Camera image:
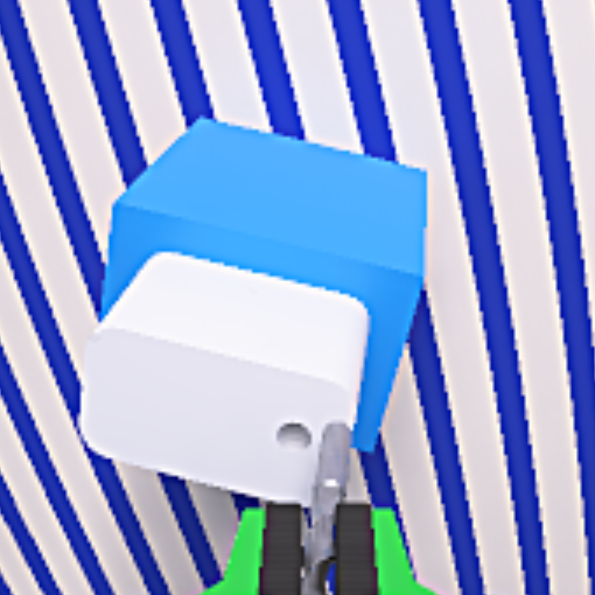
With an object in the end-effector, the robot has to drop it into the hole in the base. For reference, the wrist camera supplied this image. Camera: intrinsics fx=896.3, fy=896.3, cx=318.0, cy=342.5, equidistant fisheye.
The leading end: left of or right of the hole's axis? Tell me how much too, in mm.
9 mm right

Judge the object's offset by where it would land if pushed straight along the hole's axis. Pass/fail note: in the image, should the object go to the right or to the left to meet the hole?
To the left

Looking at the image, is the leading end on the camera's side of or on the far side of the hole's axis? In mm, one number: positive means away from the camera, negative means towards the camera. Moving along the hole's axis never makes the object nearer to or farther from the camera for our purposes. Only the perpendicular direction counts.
-6

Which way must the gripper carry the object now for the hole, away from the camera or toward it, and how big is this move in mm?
Away from the camera, 6 mm.

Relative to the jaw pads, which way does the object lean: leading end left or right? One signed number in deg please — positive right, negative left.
4

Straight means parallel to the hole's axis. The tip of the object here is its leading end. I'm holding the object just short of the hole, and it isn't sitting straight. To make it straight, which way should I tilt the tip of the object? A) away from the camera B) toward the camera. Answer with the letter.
B

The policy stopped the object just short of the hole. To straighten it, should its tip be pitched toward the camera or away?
Its tip should be pitched toward the camera.

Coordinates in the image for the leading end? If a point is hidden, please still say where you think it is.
(337, 433)

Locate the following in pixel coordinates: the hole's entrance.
(294, 437)

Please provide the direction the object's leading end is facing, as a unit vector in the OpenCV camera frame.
[0.08, -0.33, 0.94]

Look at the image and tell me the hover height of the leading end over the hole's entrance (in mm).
4

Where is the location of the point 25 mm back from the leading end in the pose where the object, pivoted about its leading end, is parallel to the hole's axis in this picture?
(324, 503)

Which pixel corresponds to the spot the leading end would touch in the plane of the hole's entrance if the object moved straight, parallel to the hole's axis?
(339, 422)
